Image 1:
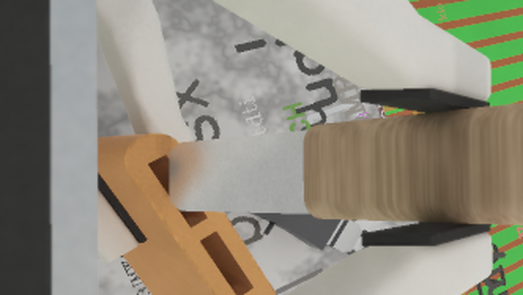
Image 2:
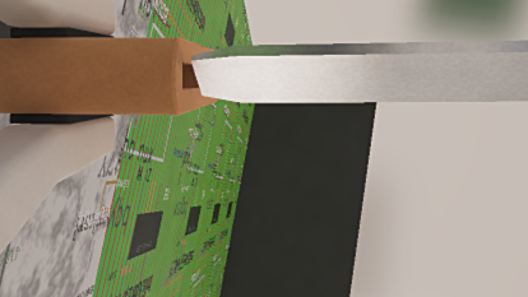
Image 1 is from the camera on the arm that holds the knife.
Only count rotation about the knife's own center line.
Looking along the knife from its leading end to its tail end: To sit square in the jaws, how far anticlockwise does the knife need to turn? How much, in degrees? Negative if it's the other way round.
0
